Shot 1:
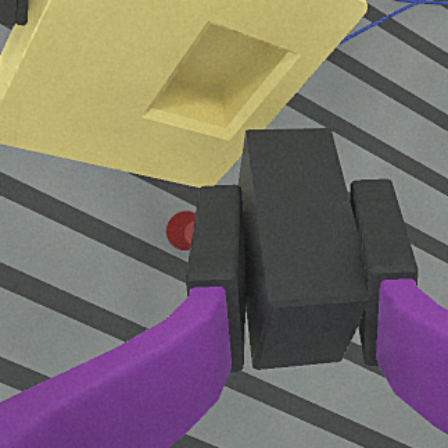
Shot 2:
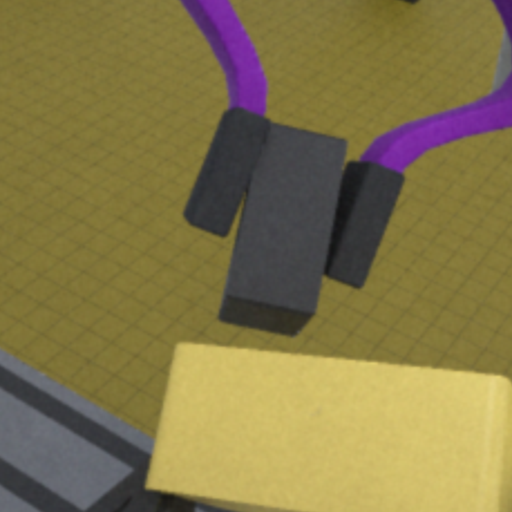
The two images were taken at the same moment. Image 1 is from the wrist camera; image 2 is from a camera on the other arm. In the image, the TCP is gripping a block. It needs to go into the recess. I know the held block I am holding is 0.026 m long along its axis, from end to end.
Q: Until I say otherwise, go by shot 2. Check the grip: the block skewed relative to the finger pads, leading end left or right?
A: right

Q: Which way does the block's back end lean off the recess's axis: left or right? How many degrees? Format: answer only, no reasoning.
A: 1.2 degrees right

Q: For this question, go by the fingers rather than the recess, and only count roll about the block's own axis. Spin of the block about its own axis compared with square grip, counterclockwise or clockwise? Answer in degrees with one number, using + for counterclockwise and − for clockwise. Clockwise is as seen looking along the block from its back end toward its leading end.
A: -8.6

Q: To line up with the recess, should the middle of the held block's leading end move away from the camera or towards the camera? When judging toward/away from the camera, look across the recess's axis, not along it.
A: towards

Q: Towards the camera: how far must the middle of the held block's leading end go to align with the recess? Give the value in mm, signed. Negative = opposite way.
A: 6.7

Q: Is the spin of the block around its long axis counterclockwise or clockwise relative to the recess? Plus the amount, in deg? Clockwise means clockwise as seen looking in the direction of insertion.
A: 25.3 degrees counterclockwise

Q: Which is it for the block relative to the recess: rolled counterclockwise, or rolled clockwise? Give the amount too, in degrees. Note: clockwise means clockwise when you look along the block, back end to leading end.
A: 25.3 degrees counterclockwise

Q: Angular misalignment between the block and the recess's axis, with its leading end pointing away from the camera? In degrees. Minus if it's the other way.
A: 1.1
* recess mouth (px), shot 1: [219, 86]
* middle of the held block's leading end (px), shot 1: [280, 166]
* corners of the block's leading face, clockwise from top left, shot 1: [248, 129], [325, 127], [307, 197], [238, 200]
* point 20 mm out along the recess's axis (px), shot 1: [234, 202]
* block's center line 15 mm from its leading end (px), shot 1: [295, 257]
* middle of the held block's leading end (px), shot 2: [263, 320]
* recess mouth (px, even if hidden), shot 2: [321, 390]
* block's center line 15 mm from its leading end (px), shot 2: [284, 218]
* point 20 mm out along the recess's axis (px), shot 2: [344, 244]
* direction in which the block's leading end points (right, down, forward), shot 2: [-0.17, 0.93, -0.34]
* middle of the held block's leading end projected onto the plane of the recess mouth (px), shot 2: [250, 386]
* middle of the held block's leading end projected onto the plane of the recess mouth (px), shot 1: [270, 118]

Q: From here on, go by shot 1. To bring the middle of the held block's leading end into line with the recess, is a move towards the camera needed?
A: yes

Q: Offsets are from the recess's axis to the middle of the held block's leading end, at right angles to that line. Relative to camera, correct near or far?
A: Near
